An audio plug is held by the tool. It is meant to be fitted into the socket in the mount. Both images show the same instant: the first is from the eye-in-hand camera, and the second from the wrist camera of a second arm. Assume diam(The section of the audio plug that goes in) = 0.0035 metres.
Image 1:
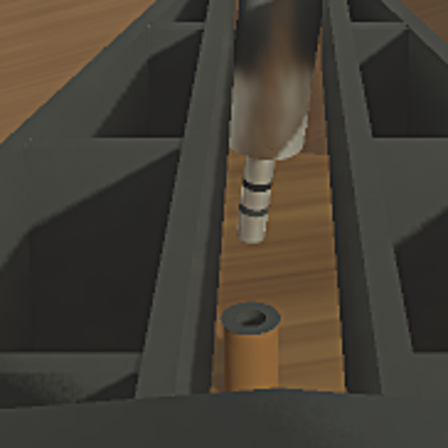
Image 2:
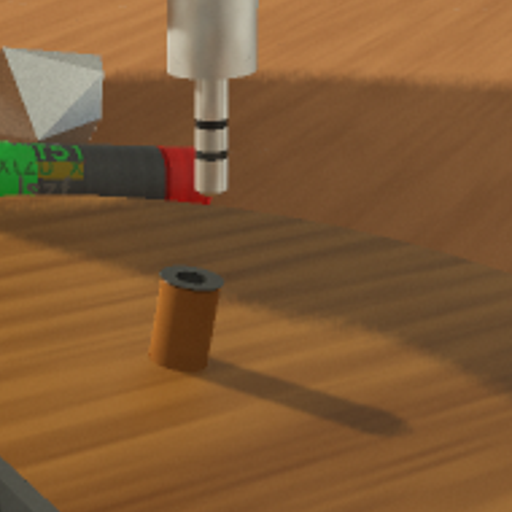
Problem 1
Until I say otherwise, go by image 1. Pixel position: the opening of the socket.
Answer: [250, 318]
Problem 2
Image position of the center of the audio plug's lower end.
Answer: [249, 238]
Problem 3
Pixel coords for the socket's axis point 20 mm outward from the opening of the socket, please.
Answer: [249, 170]
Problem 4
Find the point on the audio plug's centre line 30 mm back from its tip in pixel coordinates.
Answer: [279, 16]
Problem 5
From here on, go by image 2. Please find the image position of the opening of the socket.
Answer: [191, 277]
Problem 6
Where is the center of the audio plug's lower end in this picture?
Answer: [211, 193]
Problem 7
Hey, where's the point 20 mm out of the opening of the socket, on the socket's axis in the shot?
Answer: [220, 109]
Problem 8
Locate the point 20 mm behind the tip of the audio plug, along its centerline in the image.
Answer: [212, 15]
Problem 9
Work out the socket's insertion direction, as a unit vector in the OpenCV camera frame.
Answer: [-0.08, 0.92, 0.39]
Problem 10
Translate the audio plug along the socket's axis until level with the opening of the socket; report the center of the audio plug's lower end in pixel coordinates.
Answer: [196, 280]
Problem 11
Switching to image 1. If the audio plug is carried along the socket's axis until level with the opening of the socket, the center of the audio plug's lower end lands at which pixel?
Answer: [250, 314]
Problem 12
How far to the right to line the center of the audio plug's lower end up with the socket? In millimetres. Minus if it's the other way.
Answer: 0.1
